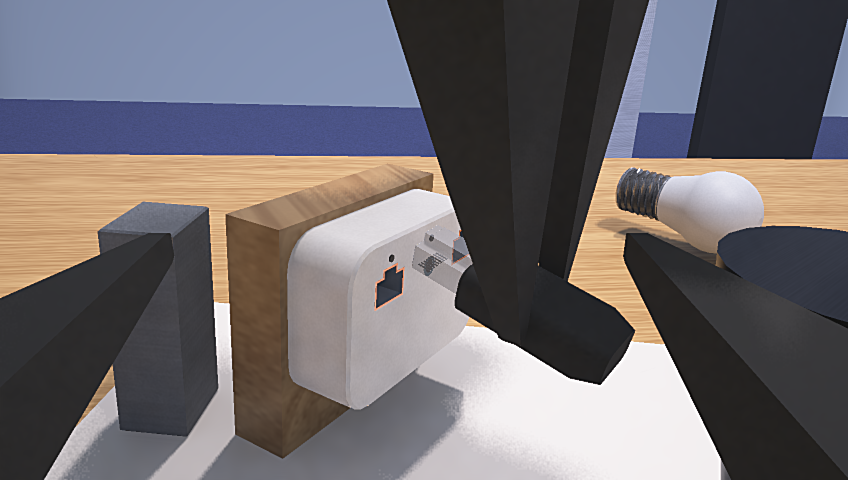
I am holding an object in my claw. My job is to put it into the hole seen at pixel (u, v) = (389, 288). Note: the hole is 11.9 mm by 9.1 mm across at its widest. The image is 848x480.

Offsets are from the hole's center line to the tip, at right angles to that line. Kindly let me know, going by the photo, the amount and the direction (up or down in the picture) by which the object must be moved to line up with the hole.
Down, 12.8 mm
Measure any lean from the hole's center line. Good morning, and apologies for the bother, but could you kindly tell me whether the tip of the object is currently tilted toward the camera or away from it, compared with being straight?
Toward
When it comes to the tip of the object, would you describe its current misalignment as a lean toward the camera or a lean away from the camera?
Toward
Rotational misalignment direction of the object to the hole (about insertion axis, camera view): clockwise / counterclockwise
counterclockwise
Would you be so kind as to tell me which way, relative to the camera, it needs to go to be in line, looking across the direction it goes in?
Away from the camera
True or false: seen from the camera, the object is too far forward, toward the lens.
True
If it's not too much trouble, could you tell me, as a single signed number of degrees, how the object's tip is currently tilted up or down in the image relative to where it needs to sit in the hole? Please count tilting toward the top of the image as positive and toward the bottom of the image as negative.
+13°
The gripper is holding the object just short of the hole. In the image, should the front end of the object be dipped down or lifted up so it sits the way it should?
down
